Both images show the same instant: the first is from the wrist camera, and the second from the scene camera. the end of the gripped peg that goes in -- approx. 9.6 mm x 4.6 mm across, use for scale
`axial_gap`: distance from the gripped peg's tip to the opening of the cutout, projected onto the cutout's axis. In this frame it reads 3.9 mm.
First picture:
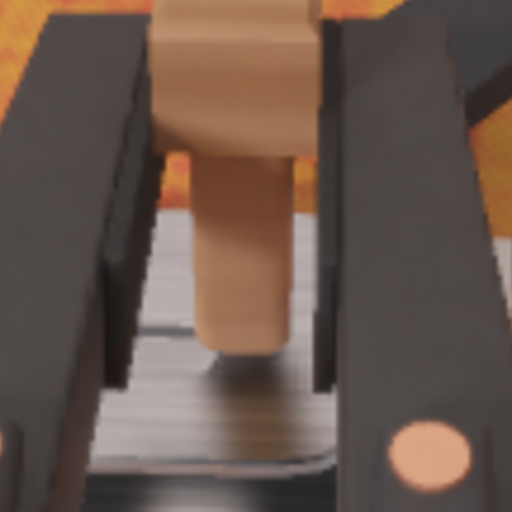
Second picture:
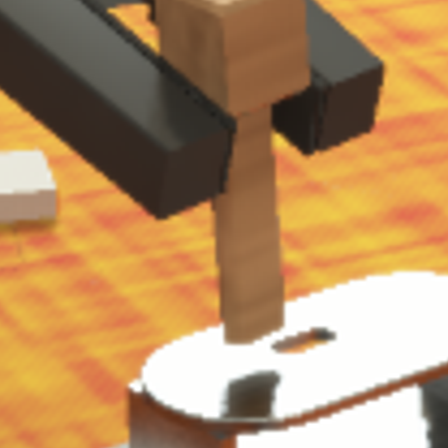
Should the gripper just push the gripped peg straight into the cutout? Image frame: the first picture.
Not yet. Tilt the gripped peg's tail end 4 deg to the left, pivoting on its bottom. Turn it 3 deg clockwise, as seen from its tail end. Shift the gripped peg 8 mm to the left and 2 mm away from the viewer. Then slide it straight in.
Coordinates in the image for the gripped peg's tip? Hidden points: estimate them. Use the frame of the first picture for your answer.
x=243, y=329
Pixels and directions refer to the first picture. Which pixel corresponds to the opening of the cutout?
x=165, y=350
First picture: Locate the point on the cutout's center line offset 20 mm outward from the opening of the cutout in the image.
x=144, y=228
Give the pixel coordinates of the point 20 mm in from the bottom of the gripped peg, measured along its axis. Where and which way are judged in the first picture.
x=242, y=204
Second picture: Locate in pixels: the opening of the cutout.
x=304, y=341
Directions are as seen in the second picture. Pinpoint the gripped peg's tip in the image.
x=254, y=332
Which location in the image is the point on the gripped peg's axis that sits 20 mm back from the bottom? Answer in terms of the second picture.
x=244, y=197
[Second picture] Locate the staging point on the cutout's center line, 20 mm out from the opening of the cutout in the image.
x=303, y=205
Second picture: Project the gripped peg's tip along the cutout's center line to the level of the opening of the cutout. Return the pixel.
x=255, y=358
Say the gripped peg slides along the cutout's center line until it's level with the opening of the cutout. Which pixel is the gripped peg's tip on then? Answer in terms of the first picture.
x=246, y=352
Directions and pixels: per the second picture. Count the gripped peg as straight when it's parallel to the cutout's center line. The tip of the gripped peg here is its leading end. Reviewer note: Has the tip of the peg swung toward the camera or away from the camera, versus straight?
The tip has swung 2° away from the camera.
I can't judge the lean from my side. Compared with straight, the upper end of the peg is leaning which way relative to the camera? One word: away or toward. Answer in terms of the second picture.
toward
